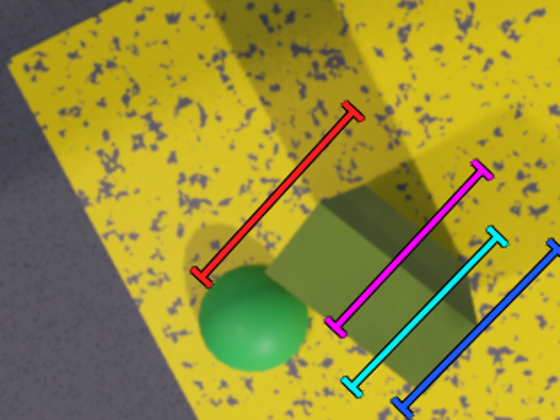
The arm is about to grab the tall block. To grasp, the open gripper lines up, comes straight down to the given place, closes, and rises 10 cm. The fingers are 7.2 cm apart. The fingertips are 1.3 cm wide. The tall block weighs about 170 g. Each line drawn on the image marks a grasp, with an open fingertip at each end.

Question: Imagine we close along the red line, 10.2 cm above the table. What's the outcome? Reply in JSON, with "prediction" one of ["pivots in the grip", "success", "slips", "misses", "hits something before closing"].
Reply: {"prediction": "misses"}
